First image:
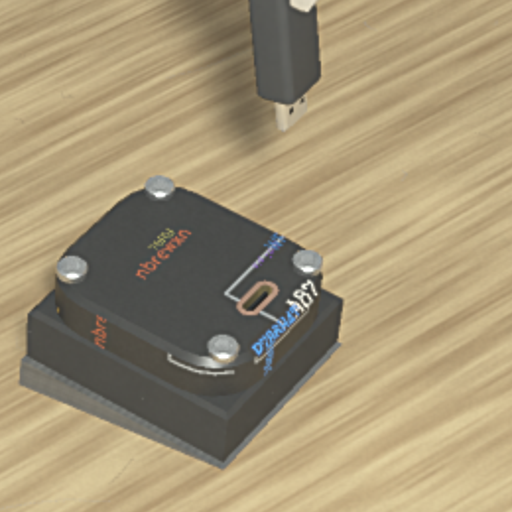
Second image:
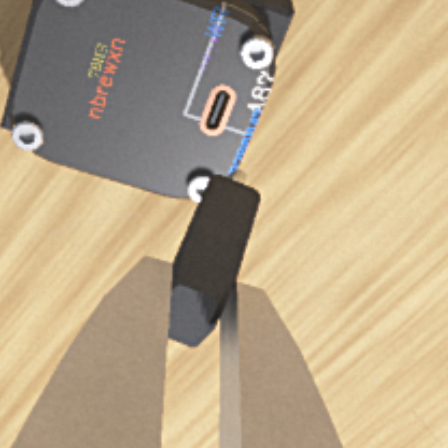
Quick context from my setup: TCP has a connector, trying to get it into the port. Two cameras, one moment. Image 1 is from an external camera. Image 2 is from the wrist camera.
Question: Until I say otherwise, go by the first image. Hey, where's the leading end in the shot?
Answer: (292,119)
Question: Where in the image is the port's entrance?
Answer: (257,298)
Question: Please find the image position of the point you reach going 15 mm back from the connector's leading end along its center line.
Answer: (286,49)
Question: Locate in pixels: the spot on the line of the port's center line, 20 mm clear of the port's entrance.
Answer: (266,221)
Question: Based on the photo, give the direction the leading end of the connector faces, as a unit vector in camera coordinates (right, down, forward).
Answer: [0.10, 0.76, 0.65]
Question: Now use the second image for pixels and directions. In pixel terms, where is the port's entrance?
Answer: (217,110)
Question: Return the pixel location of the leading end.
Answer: (232,192)
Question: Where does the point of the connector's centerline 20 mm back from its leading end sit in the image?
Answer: (209,256)
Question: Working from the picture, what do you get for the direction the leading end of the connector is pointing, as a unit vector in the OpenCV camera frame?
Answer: [0.16, -0.46, 0.87]
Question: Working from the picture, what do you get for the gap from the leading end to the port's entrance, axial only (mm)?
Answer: 40.9 mm
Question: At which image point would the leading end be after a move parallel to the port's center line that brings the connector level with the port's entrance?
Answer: (226,84)
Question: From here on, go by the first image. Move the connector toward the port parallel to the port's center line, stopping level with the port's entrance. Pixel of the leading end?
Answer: (272,281)
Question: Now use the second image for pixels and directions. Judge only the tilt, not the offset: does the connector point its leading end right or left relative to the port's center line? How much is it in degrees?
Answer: Right, 10 deg
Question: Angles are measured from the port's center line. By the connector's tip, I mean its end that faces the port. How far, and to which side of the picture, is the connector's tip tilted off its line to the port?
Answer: 10° to the right
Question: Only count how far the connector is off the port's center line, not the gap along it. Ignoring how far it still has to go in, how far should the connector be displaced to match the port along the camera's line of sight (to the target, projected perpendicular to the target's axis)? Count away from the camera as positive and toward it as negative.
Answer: +5.3 mm
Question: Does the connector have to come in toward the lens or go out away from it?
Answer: out
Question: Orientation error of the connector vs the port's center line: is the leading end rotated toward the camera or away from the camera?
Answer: Away
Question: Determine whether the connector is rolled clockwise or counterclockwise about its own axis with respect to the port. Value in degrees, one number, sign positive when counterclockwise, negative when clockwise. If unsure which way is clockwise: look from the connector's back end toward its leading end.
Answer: 0
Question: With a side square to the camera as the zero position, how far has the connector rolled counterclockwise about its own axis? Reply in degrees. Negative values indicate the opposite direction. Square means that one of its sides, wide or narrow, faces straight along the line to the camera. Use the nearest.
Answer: -2
